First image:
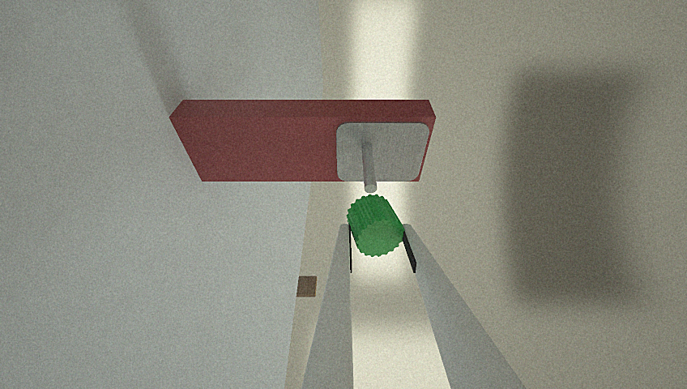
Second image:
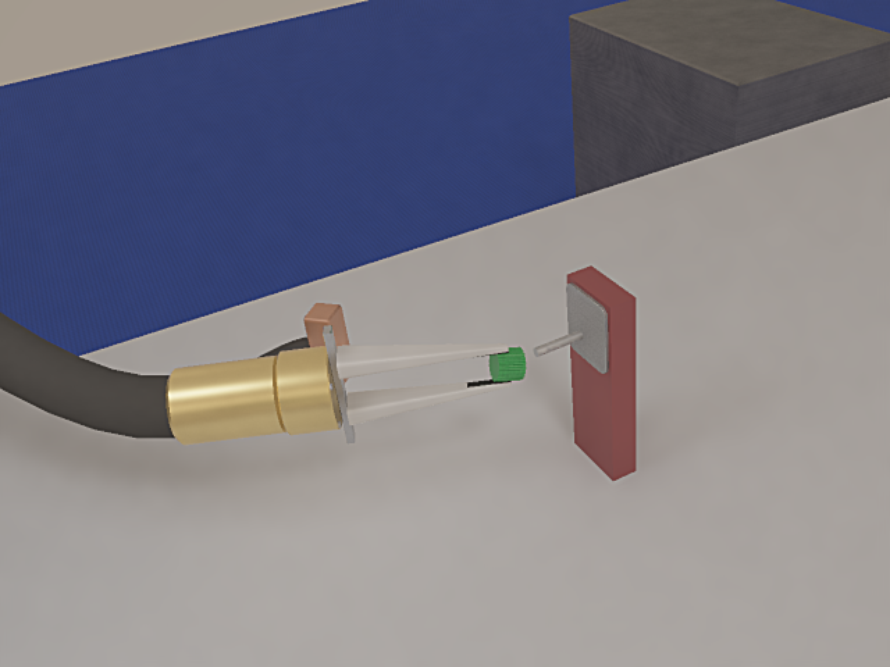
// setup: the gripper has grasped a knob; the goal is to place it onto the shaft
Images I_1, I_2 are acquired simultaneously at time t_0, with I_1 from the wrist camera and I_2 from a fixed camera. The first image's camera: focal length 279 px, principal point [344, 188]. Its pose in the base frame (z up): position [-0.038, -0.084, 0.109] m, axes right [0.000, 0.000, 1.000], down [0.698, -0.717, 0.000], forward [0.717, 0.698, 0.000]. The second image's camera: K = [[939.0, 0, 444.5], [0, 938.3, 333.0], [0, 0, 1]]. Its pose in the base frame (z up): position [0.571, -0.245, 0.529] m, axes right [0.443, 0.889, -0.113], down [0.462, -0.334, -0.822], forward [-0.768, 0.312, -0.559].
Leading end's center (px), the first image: [368, 212]
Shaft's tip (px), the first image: [370, 188]
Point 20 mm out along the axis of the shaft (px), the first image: [373, 216]
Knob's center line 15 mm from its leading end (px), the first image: [377, 231]
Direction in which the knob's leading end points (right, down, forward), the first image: [-0.23, -0.54, 0.81]
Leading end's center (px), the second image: [520, 363]
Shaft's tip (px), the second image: [535, 352]
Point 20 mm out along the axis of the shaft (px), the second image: [512, 361]
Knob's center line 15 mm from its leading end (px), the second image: [501, 364]
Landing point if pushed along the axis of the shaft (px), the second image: [537, 356]
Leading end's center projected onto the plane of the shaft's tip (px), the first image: [366, 192]
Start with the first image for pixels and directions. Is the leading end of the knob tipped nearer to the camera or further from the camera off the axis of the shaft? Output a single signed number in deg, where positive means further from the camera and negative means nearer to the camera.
11
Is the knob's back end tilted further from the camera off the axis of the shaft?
No
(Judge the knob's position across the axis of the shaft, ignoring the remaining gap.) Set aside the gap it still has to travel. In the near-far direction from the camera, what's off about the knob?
It's too far from the camera.
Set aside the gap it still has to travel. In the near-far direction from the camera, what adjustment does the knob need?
Move it nearer the camera.
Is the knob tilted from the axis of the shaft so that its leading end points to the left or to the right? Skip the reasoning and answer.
Left
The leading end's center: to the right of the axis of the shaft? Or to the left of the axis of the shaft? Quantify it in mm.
Left, 2.3 mm
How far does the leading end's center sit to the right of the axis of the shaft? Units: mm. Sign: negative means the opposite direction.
-2.3
